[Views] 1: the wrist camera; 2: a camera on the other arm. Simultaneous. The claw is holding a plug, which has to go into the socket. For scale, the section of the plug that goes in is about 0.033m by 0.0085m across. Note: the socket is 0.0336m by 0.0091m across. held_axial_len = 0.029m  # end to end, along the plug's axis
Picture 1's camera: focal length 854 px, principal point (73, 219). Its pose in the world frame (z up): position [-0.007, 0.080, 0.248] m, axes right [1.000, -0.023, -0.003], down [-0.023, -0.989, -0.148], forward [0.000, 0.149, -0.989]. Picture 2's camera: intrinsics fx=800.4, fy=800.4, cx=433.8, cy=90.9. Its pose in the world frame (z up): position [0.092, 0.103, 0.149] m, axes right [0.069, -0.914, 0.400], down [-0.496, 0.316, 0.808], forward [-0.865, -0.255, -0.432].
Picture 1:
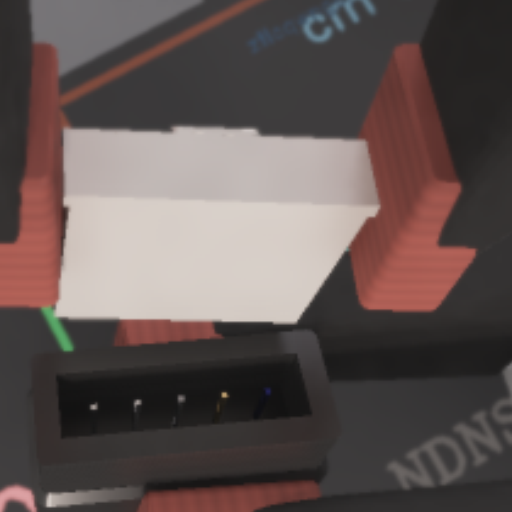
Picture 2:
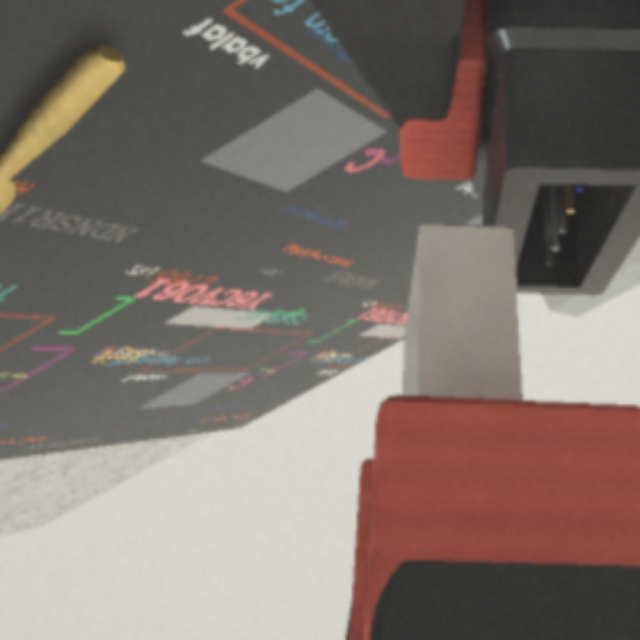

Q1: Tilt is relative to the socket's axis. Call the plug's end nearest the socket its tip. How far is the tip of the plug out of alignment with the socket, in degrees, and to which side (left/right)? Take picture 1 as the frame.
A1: 5 degrees, left
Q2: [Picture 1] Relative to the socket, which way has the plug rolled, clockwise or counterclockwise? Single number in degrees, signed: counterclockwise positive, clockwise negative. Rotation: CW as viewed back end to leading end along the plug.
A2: -4
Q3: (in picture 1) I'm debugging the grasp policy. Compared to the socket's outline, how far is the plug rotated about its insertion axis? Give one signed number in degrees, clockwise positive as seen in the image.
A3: 4°
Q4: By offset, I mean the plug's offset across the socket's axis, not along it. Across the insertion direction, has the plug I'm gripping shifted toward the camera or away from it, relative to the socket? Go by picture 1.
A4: It has shifted away from the camera.
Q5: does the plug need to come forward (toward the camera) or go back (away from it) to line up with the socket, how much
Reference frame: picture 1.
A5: forward, 12 mm
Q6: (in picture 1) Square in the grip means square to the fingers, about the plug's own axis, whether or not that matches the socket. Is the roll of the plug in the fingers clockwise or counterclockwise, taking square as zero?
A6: Counterclockwise
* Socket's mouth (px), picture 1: (182, 394)
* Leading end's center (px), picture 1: (173, 293)
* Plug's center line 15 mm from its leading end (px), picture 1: (195, 236)
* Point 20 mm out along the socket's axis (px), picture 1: (198, 328)
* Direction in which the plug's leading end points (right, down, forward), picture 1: [-0.08, 0.54, 0.84]
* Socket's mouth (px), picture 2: (563, 244)
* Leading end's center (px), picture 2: (449, 290)
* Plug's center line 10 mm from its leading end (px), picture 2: (450, 385)
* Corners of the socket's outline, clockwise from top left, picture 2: (539, 183), (636, 185), (580, 287), (510, 286)
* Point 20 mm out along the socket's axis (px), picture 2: (574, 438)
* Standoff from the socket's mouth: 6 mm
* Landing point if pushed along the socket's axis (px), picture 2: (450, 240)
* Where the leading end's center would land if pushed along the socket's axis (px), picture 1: (170, 311)
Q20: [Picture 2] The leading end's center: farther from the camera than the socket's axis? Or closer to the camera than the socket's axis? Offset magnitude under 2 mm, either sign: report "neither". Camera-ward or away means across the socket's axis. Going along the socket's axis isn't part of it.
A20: neither
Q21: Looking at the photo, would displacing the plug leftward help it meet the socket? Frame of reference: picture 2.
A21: No
